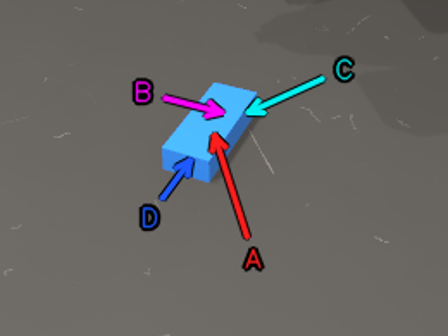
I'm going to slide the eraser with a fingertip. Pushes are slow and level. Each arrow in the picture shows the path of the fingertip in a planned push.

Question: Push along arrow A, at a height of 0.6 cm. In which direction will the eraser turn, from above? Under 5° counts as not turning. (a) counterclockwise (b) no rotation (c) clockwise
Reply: c
